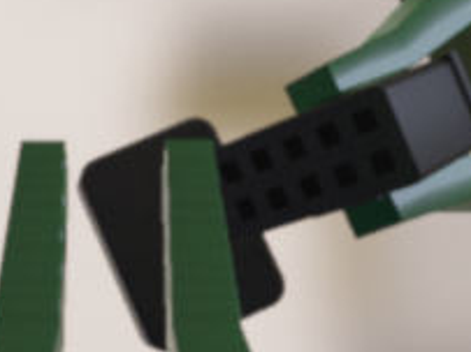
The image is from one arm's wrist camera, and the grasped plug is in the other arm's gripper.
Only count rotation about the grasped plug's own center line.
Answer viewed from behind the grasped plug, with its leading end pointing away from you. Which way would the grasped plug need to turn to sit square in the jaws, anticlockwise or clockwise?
clockwise
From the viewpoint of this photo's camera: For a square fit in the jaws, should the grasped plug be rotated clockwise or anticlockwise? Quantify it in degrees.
anticlockwise, 4°
